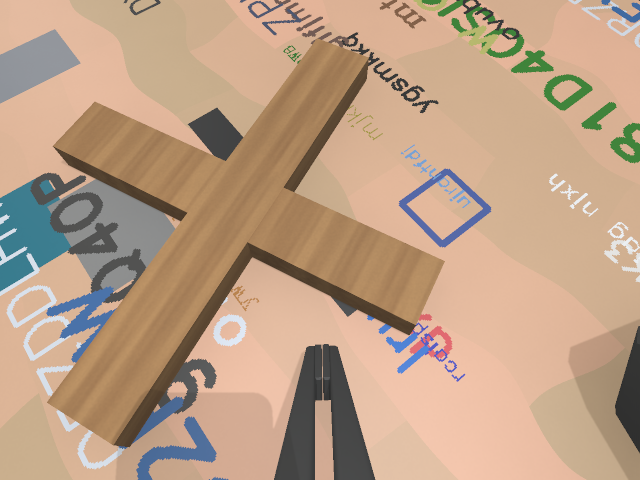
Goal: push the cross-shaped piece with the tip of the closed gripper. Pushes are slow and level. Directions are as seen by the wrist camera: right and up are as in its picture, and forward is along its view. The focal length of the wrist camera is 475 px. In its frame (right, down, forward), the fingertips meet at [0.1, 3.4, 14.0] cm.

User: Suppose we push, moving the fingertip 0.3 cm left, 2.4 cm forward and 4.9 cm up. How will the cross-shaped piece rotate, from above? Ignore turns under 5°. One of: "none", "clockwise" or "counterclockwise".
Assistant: counterclockwise
